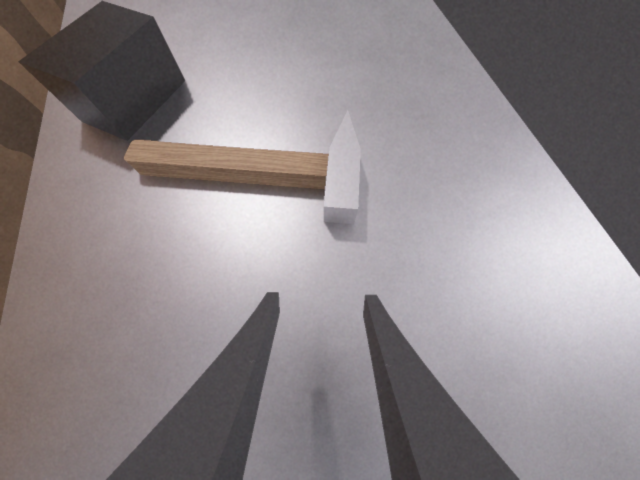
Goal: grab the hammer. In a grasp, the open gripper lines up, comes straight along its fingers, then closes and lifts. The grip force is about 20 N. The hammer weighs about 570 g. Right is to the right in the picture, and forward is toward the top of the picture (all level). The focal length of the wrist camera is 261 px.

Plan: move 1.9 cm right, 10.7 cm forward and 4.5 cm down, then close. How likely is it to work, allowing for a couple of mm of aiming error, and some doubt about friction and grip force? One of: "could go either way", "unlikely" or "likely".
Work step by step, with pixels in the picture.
Open fingertips: (316, 184) and (369, 186)
Their height above the table: 2.3 cm
Way in: clear.
The fingers overlap it by 1.5 cm from their tips.
Width at the pads: 2.8 cm
Once gripped, the pads press on it head-on.
Weight: about 570 g
Center of mass: (330, 173)
The pads can hold that.
Answer: likely

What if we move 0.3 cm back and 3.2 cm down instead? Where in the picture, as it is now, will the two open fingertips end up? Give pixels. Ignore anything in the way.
(286, 314) and (356, 316)

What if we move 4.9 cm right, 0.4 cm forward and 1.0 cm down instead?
(365, 297) and (444, 299)

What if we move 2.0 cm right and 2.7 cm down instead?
(316, 309) and (388, 310)

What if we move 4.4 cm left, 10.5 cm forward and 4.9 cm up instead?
(194, 85) and (281, 86)
